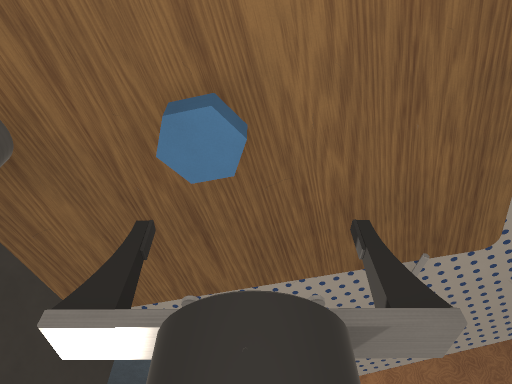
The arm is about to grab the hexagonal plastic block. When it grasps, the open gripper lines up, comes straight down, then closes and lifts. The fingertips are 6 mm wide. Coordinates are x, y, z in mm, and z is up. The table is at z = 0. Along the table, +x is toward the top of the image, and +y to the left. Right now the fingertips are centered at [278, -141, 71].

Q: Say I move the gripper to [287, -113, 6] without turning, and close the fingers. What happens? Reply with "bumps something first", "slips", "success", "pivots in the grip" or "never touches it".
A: success

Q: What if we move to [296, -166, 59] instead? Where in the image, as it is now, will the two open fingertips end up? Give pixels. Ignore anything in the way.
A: [212, 173] and [411, 173]

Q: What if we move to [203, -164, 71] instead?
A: [220, 318] and [368, 317]

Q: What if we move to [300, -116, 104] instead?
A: [39, 248] and [308, 248]

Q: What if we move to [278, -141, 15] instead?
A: [176, 153] and [328, 153]
